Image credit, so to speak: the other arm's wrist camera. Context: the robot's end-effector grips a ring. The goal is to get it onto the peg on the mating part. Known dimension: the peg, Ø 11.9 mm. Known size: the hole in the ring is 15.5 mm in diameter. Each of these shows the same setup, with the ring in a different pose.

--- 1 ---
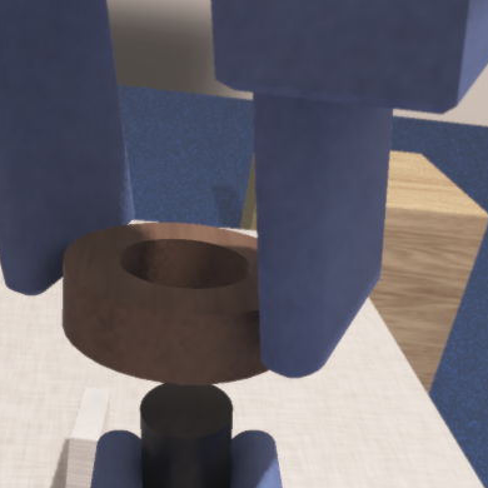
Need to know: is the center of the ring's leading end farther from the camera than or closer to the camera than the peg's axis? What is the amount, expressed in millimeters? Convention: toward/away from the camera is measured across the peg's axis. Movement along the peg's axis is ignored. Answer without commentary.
Farther, 1.2 mm

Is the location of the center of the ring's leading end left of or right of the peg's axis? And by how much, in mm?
Left, 0.8 mm
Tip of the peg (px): [186, 407]
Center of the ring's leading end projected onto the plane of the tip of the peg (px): [179, 401]

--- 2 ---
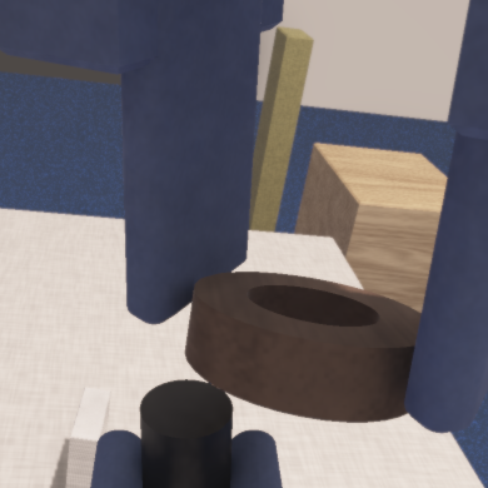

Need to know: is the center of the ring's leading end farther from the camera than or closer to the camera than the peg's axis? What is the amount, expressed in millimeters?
Closer, 0.9 mm

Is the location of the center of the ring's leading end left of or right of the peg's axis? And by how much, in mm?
Right, 13.8 mm
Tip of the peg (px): [186, 407]
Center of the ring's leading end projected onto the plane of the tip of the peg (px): [296, 418]

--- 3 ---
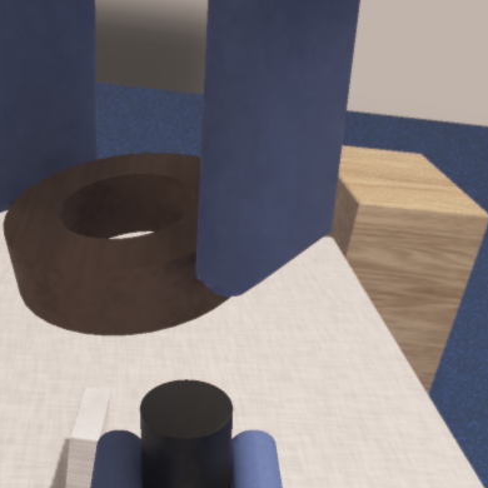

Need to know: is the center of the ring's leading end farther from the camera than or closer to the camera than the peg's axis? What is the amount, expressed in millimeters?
Farther, 4.0 mm

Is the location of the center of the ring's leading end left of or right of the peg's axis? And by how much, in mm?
Left, 5.8 mm
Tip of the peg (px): [186, 407]
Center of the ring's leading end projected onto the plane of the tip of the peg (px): [140, 389]

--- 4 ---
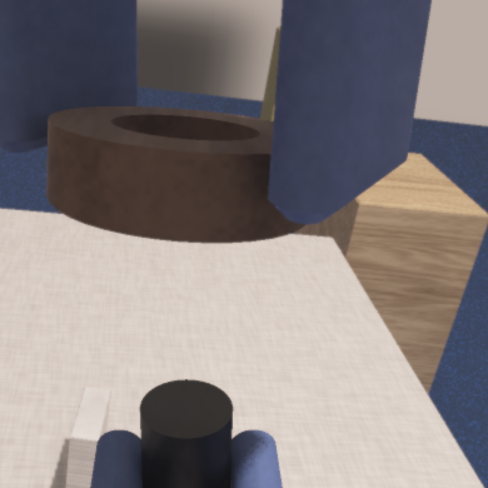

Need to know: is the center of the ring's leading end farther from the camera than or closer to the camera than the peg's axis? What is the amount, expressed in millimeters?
Closer, 1.2 mm

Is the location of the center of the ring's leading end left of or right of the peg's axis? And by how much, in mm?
Left, 0.8 mm
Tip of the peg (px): [186, 407]
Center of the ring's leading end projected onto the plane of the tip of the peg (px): [180, 413]

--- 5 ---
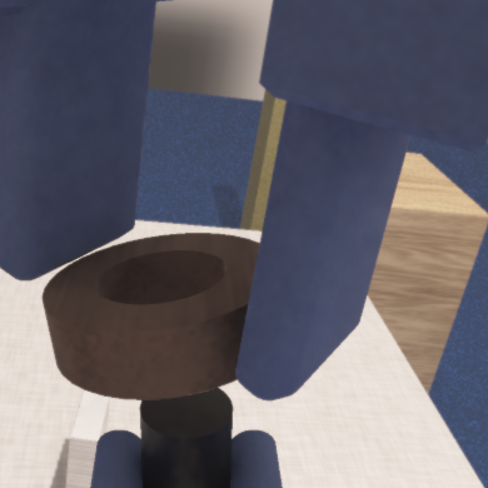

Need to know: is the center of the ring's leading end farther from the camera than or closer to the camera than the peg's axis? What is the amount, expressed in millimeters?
Farther, 1.2 mm

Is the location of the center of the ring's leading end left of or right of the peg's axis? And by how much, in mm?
Left, 1.9 mm
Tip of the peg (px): [186, 407]
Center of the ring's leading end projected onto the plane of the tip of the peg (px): [171, 401]

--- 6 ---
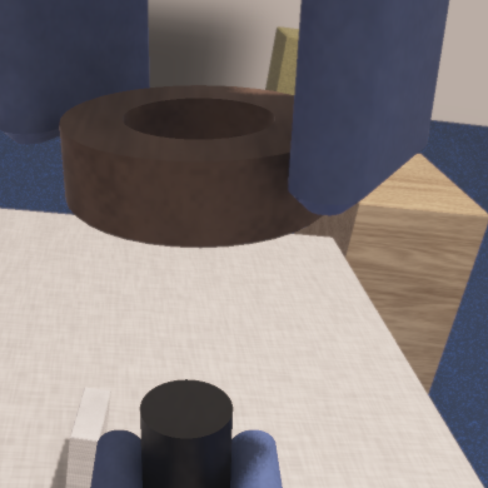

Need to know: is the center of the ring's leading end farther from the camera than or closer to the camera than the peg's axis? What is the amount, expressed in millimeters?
Closer, 1.1 mm

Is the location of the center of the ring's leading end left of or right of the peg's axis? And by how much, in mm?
Right, 1.3 mm
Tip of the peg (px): [186, 407]
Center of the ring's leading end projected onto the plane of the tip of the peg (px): [196, 413]

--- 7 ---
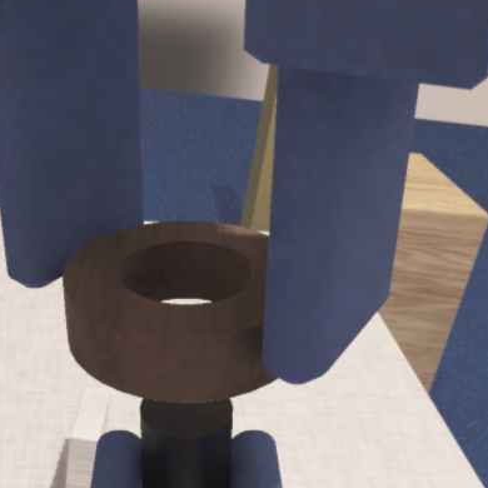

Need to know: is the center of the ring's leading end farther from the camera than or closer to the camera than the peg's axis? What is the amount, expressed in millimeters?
0.0 mm

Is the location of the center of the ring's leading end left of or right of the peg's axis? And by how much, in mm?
0.0 mm
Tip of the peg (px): [186, 407]
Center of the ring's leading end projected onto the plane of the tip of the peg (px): [186, 407]
